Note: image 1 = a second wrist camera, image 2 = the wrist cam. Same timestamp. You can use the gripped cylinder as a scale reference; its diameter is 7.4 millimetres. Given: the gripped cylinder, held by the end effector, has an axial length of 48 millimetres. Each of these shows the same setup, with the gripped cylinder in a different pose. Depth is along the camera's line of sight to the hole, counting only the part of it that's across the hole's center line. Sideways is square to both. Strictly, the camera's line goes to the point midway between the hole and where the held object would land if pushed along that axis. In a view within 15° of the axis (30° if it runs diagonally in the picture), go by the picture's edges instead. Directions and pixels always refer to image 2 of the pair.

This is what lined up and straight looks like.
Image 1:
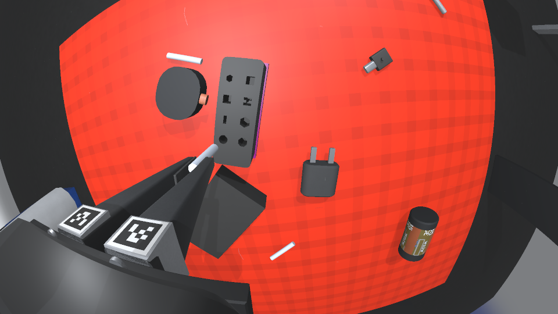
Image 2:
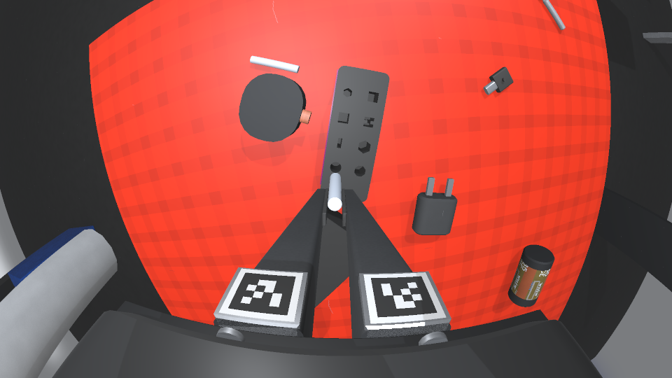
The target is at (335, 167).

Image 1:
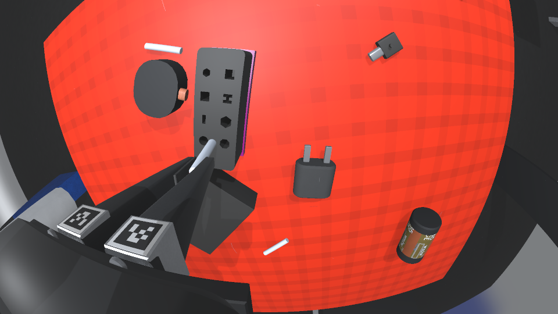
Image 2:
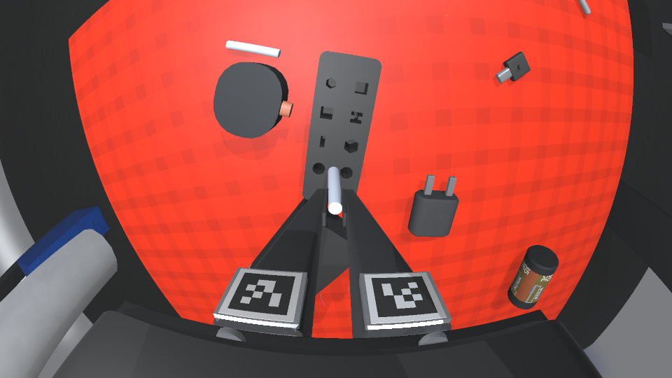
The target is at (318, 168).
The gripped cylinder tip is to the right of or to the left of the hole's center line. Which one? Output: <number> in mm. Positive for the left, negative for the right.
-10.3

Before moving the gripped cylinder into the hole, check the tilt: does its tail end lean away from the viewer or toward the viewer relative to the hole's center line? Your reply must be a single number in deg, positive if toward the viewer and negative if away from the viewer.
-1

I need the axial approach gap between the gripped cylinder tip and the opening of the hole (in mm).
6.5

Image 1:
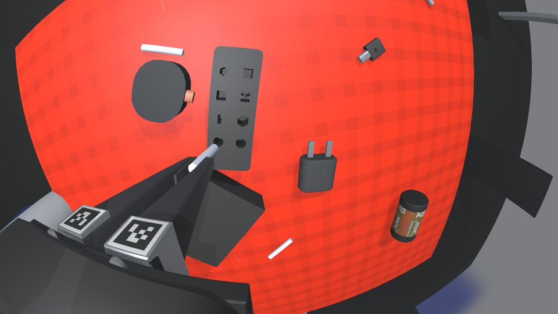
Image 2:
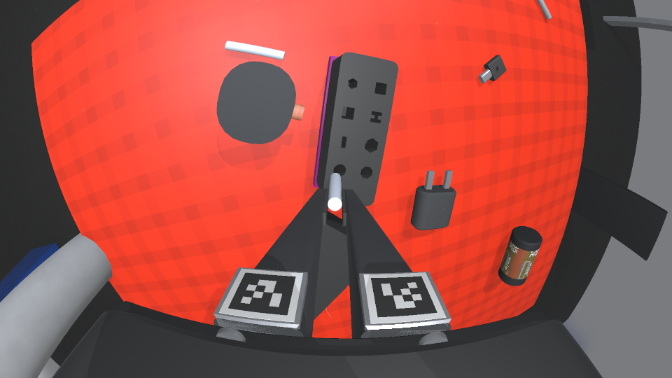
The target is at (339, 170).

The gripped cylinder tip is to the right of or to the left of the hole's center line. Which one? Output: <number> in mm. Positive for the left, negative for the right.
5.1

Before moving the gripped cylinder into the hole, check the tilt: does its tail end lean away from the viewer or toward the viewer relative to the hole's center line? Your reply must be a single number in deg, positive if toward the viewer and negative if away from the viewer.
8

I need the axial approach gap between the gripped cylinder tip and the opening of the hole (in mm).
3.1

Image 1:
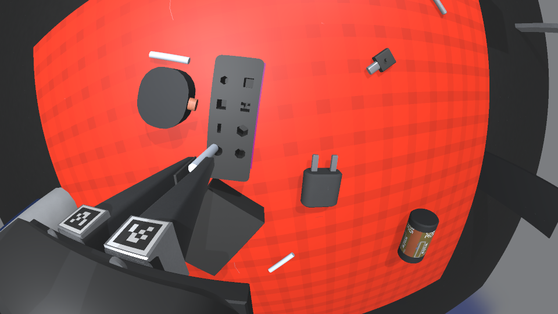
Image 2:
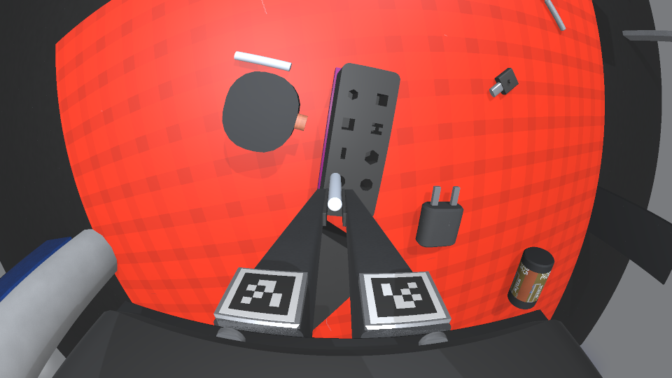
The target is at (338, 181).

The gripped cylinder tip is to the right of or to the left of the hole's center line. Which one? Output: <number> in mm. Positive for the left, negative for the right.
1.5

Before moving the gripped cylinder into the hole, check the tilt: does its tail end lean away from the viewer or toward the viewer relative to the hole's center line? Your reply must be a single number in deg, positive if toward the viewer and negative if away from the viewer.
2

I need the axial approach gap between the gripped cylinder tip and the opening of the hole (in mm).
0.5

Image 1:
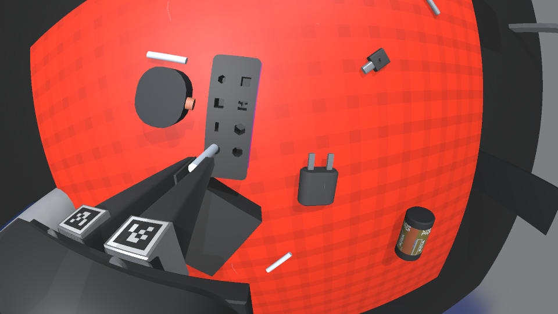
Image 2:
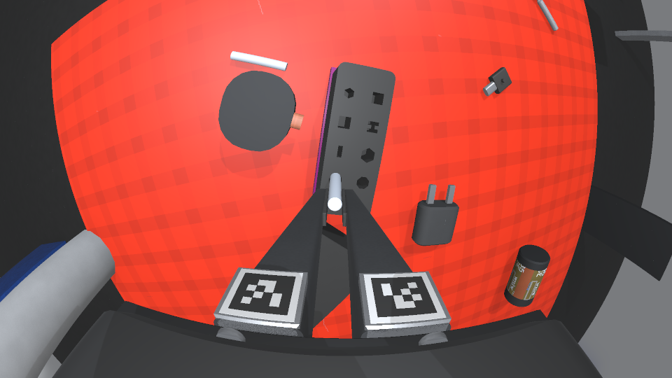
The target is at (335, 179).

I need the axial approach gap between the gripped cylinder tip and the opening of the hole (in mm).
1.6

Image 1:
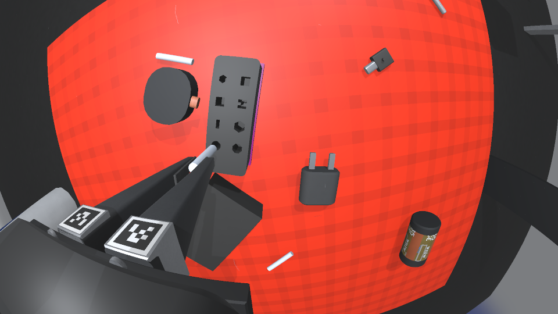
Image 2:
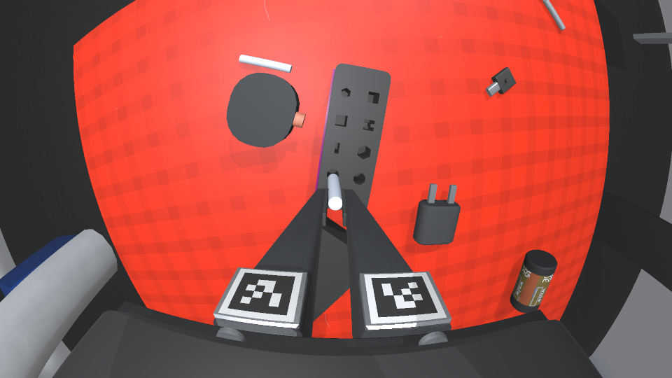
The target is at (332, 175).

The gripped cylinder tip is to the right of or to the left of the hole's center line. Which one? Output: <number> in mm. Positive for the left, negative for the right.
0.0

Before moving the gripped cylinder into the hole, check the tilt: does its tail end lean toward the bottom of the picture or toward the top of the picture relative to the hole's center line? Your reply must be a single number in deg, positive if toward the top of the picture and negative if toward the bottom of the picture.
0

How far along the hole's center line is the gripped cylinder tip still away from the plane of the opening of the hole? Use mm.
Unclear at this size: probably 6 to 25 mm. A closer look would settle it.
